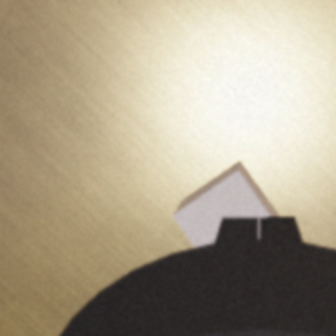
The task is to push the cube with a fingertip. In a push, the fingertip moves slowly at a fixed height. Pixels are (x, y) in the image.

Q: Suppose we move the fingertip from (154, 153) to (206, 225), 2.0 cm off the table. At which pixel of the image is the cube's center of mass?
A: (230, 216)

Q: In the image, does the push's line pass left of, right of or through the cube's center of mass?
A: Left of it

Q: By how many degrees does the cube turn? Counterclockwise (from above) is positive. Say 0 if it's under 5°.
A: 39
